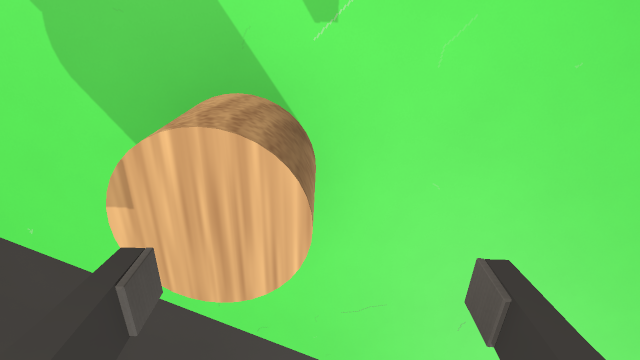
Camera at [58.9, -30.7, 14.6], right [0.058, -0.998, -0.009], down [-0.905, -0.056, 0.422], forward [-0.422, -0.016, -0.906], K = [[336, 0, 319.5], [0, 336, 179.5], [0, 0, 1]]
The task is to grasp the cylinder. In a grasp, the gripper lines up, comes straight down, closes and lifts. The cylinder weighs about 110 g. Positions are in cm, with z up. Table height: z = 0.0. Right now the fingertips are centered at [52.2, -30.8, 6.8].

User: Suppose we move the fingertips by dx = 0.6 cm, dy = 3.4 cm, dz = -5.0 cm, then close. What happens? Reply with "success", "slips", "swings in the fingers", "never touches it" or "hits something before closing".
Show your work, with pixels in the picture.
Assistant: Open fingertips: [128, 176] and [345, 183]
Their height above the table: 1.9 cm
Way in: clear.
The fingers overlap it by 3.3 cm from their tips.
Width at the pads: 6.7 cm
Once gripped, the pads press on it head-on.
Weight: about 110 g
Center of mass: [230, 190], 0.2 cm horizontally from the middle of where it's gripped
The pads can hold that.
Answer: success
